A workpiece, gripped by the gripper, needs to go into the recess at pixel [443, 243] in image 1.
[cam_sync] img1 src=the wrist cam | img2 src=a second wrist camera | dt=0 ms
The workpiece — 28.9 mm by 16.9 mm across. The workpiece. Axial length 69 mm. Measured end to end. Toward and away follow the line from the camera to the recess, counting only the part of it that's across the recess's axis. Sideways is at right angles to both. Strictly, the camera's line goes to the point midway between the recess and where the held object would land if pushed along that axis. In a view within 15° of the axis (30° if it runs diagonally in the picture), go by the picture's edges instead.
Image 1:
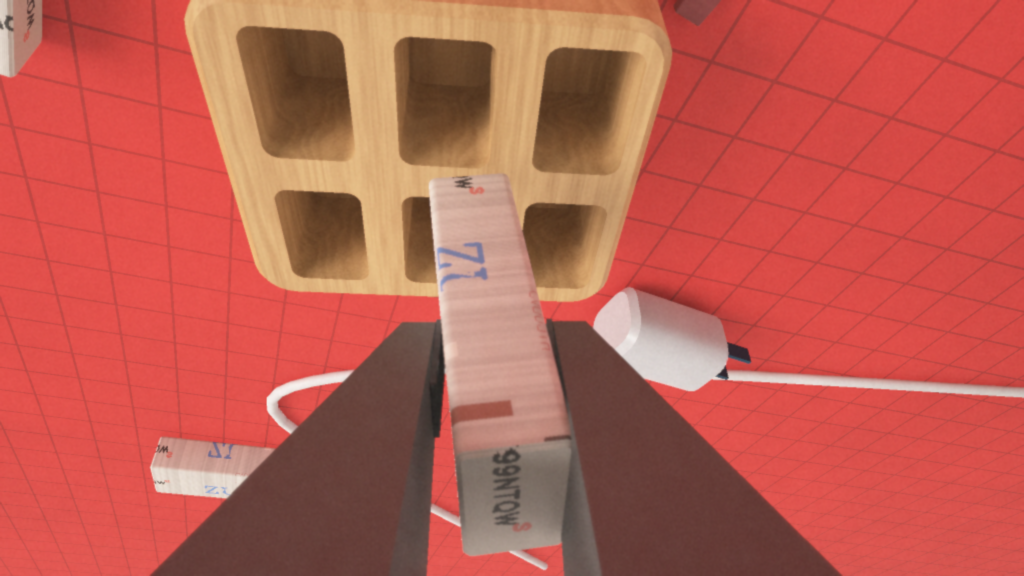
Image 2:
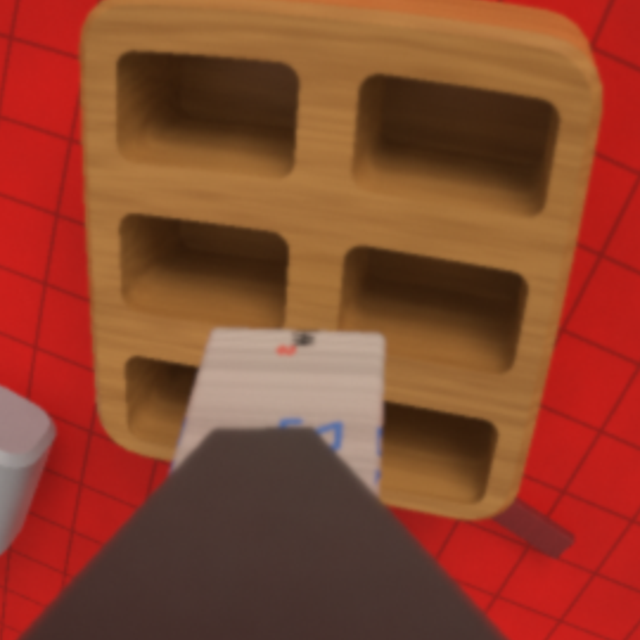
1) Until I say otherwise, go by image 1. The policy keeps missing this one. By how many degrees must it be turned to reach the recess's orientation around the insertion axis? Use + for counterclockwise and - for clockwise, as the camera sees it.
-4°
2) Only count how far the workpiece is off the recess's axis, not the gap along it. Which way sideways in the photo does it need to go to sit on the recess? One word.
left
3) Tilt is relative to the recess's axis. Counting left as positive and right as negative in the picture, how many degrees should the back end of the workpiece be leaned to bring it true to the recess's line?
6°
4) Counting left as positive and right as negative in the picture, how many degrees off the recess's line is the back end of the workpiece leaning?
-6°
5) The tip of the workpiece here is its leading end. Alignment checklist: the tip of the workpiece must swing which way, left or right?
right
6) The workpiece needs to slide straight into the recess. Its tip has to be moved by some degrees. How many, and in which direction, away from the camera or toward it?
9 degrees, toward the camera.
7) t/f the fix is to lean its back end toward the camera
false
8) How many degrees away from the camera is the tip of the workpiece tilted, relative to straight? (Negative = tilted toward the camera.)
9°
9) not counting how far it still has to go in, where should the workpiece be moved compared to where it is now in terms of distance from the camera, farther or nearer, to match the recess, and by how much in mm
farther, 23.1 mm
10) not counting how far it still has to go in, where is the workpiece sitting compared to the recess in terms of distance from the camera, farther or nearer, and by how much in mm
nearer, 23.1 mm
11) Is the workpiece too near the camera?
Yes
